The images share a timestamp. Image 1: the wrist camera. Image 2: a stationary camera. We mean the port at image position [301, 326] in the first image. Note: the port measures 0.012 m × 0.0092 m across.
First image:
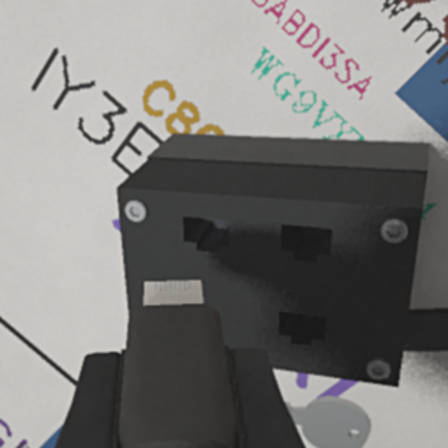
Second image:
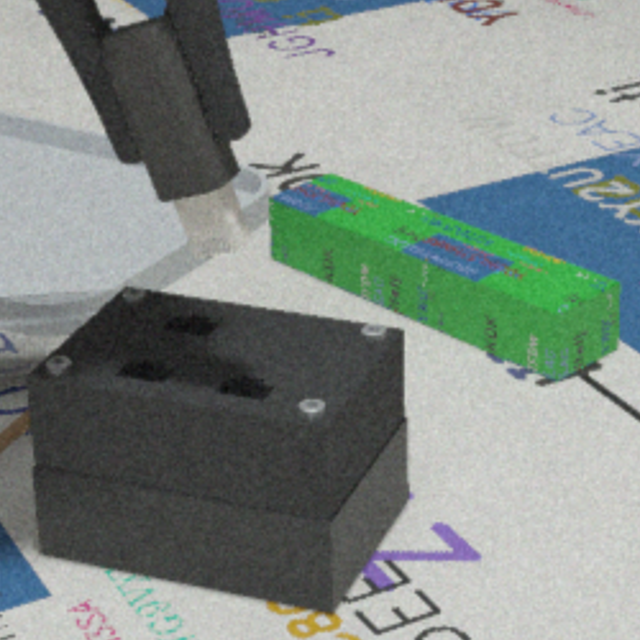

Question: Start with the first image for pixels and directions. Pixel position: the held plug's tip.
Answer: [173, 294]
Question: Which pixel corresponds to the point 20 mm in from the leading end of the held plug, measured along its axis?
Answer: [174, 346]
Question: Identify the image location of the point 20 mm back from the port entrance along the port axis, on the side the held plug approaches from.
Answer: [287, 369]
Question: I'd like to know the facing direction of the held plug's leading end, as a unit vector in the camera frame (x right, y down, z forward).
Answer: [0.01, -0.48, 0.87]
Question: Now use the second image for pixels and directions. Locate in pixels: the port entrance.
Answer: [191, 326]
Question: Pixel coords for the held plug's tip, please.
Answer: [224, 249]
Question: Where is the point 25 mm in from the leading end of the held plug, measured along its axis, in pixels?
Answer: [183, 144]
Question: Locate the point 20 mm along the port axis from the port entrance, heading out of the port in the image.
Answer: [186, 250]
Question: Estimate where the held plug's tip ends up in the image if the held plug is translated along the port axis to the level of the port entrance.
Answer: [231, 389]
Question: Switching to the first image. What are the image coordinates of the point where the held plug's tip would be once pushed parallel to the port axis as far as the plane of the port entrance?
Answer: [217, 229]
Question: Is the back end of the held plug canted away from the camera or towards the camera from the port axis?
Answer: Towards
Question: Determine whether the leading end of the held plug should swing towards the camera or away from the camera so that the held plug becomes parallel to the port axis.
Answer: Towards
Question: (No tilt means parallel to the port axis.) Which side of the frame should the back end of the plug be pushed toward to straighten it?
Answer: Left
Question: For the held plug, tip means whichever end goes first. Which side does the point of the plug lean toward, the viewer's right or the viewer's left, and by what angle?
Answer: The viewer's left, 18°
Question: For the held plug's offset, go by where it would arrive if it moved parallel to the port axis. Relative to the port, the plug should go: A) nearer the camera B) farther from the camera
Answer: B
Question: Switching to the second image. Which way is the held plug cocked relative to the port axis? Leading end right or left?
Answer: Right
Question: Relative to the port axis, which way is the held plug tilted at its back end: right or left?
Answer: Left
